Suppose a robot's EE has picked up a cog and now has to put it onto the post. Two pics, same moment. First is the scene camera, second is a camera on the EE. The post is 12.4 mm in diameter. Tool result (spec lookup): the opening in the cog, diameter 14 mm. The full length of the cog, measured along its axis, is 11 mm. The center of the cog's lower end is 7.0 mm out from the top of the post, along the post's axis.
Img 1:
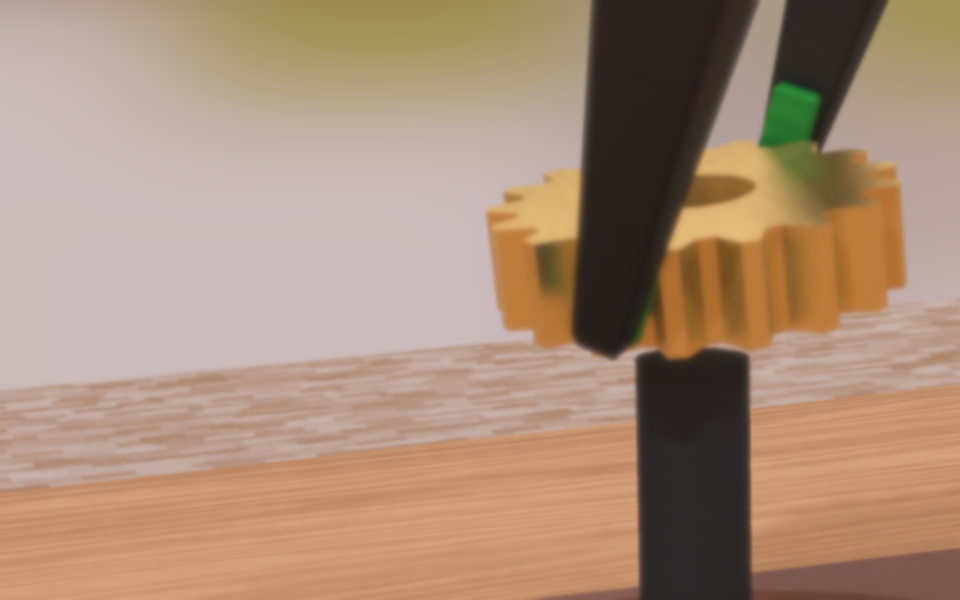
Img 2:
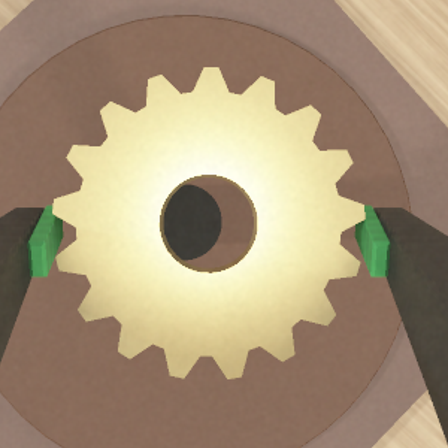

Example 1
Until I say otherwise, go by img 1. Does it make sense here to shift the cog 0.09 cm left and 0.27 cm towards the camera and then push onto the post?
Not yet. Tilt the cog's back end 4° right and 8° away from the camera, pivoting on its leading end. Then make that move, and push it straight on.
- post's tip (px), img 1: [692, 357]
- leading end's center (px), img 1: [700, 290]
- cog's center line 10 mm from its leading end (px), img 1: [691, 202]
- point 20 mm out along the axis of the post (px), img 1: [689, 174]
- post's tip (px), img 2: [184, 222]
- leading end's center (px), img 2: [208, 222]
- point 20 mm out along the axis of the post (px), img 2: [203, 226]
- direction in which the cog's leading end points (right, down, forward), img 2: [0.00, 0.01, 1.00]
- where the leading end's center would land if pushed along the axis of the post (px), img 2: [201, 221]
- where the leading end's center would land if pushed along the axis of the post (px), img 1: [700, 353]
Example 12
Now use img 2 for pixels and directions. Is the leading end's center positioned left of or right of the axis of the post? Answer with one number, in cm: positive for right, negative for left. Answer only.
0.28
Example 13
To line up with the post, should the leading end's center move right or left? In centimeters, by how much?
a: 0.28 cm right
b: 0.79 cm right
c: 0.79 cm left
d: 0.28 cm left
d
